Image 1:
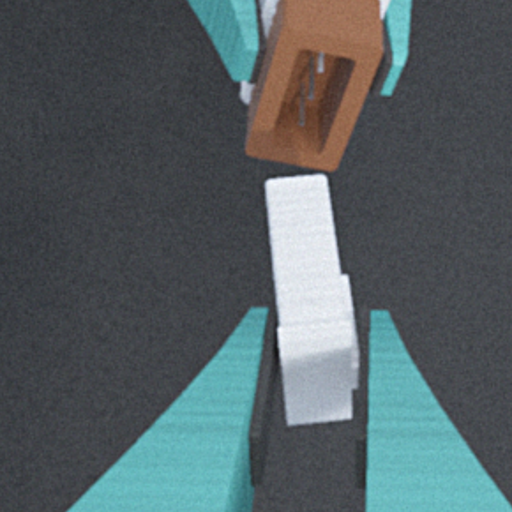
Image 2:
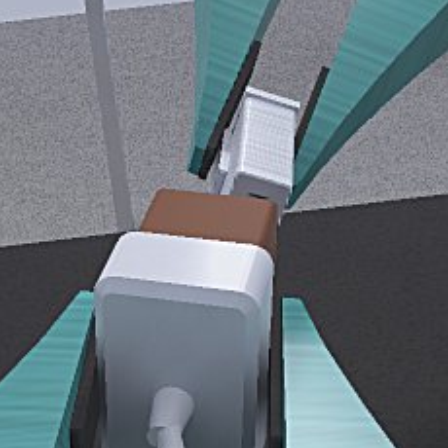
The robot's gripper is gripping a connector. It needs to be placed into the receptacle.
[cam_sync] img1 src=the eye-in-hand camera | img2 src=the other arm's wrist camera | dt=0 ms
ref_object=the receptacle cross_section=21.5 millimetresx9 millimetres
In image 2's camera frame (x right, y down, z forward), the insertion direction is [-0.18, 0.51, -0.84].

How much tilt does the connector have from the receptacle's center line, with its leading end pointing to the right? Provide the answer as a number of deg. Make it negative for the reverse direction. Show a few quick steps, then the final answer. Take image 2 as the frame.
Leading end at (243, 238)
20 mm back along its center line: (250, 173)
If it were straight, that would be at (265, 174)
The difference has a component of 14.6 px to the left
At about 6.2 px/mm, that's 14.6 / 6.2 = 2.4 mm
Its back end leans asin(2.4 / 20) = 7° that way, so its leading end points to the right
Answer: 7
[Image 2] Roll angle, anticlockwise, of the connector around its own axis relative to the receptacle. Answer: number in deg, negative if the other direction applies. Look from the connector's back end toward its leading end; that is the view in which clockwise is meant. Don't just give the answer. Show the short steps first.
Across its leading end, its midline runs from (216, 230) to (271, 246)
Matched to the receptacle, that would run from (214, 236) to (272, 239)
So it's rolled about 16° anticlockwise
Answer: 16
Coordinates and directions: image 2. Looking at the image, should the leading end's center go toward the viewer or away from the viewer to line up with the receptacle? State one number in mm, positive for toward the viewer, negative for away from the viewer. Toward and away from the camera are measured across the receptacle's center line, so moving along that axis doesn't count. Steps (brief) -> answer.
Image 2: leading end at (243, 238), receptacle at (214, 287)
Image 1: leading end at (298, 222), receptacle at (310, 104)
Let g be the gap along the axis, d the offset away from image 2's camera, and s the offset to the right in image 2
s ≈ 1.6 mm
In image 2 it looks 8.2 mm out along the axis: 0.58 g - 0.81 d + 0.01 s = 8.2
In image 1 it looks 17.3 mm out along the axis: 0.69 g + 0.72 d + 0.02 s = 17.3
Solving: g = 20.4 mm, d = 4.5 mm
Answer: 4.5
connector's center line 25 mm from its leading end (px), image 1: (316, 368)
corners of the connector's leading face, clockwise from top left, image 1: (265, 179), (325, 173), (327, 261), (273, 266)
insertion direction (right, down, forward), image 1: [-0.01, -0.79, 0.61]
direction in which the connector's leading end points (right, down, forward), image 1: [-0.12, -0.81, 0.58]
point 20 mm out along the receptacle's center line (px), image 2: (241, 211)
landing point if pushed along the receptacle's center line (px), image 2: (217, 317)
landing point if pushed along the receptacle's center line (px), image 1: (301, 124)
